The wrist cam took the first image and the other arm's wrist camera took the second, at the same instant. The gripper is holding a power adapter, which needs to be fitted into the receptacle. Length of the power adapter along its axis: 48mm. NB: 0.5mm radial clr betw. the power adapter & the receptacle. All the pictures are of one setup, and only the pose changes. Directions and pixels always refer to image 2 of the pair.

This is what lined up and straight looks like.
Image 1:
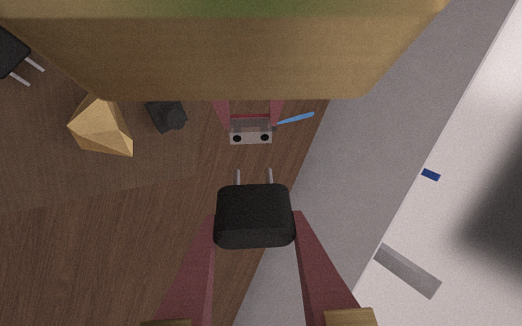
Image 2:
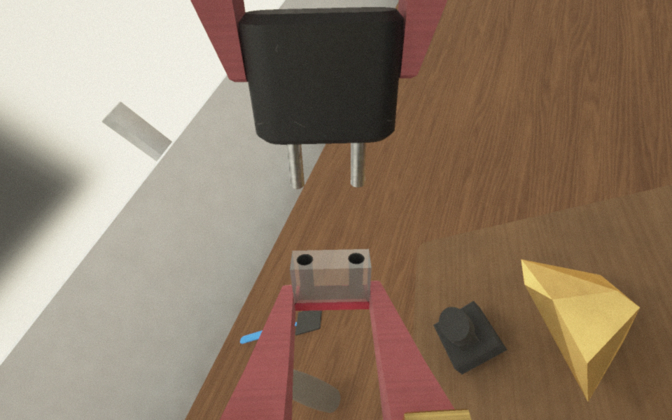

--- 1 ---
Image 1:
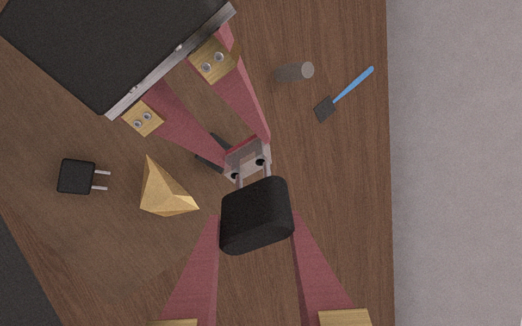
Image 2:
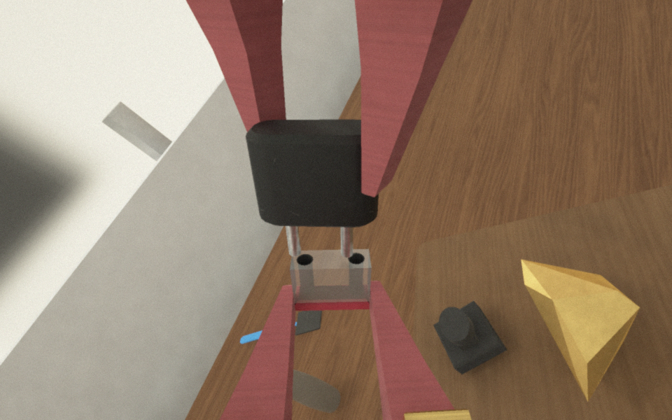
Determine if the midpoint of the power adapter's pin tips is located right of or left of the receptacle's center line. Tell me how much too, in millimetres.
Left, 3.4 mm

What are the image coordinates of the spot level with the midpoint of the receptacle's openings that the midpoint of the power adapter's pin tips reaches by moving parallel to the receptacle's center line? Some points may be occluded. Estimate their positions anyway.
[321, 259]

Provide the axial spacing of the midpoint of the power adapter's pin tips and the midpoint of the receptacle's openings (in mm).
2.6 mm
